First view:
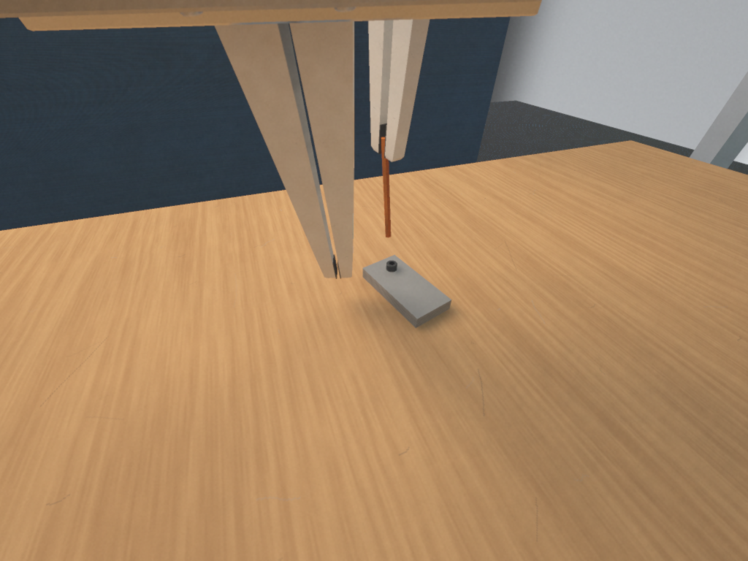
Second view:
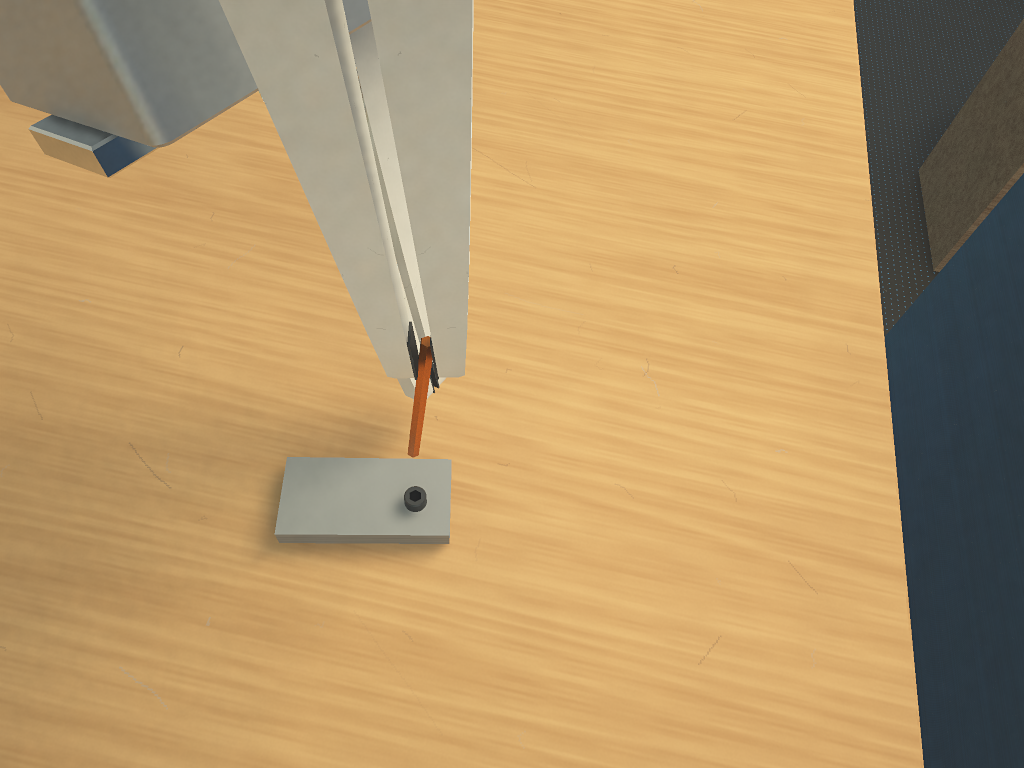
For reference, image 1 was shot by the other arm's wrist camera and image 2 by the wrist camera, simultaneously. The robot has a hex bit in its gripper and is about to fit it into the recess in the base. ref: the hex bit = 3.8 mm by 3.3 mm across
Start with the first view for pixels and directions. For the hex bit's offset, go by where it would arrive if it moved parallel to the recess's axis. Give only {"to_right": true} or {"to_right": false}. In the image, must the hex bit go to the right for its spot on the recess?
{"to_right": true}

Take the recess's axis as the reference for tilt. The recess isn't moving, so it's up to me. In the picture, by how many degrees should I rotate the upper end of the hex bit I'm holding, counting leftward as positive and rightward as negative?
-5°

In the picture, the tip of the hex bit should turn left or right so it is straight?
left

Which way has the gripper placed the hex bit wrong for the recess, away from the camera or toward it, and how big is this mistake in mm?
Toward the camera, 2.8 mm.

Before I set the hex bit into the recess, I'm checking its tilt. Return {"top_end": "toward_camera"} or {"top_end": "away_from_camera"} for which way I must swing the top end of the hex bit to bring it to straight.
{"top_end": "toward_camera"}

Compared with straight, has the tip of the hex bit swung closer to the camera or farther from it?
closer

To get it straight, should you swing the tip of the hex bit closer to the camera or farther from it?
farther
